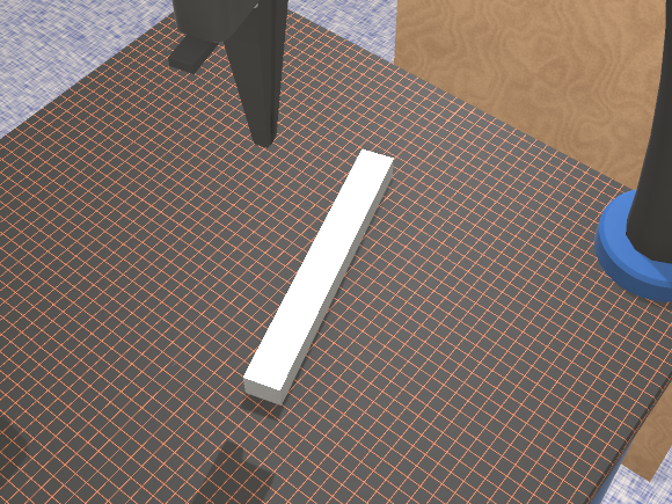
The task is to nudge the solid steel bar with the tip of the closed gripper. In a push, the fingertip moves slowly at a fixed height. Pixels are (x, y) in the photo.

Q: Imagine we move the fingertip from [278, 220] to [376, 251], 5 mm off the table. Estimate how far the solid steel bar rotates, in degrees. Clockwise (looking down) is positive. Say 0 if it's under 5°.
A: 23
